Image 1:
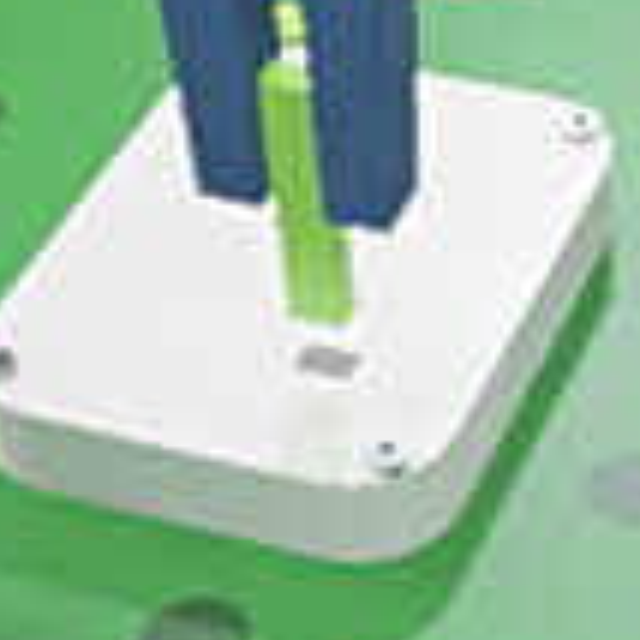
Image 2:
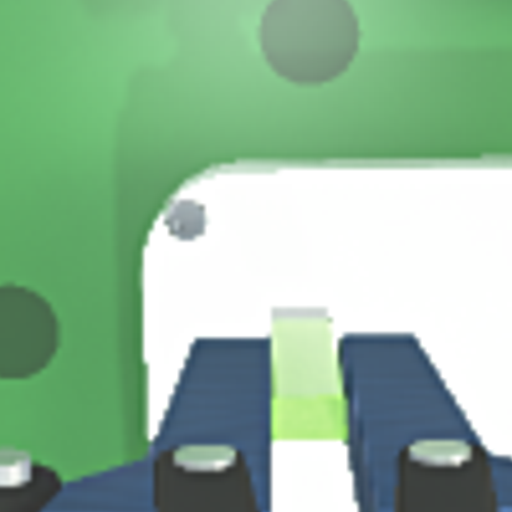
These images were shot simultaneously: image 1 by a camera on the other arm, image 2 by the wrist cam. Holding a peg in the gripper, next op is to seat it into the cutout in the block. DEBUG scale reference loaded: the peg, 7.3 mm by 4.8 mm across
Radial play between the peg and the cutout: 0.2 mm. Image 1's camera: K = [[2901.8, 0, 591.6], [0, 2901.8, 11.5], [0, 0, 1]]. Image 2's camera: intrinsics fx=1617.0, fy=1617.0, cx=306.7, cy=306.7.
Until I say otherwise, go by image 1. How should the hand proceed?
It's lined up and straight, so push it straight in.
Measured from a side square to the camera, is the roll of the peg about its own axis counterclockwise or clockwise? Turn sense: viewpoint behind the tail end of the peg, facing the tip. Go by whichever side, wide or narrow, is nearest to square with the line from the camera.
Clockwise
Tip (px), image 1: x=323, y=312
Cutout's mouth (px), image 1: x=327, y=361
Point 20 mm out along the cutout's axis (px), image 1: x=312, y=230
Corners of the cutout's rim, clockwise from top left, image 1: x=307, y=340, x=366, y=353, x=348, y=382, x=288, y=369
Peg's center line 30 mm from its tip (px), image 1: x=299, y=107
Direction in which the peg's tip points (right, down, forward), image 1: [0.03, 0.82, 0.57]
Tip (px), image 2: x=301, y=339
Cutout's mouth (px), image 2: x=300, y=324
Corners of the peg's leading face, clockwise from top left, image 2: x=270, y=320, x=331, y=319, x=332, y=359, x=270, y=360
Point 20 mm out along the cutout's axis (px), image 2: x=304, y=363
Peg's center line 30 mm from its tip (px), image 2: x=308, y=407
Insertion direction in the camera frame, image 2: [-0.03, -0.21, 0.98]
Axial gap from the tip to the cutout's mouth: 7 mm
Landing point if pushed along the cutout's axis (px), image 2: x=300, y=326
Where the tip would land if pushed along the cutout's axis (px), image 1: x=328, y=360
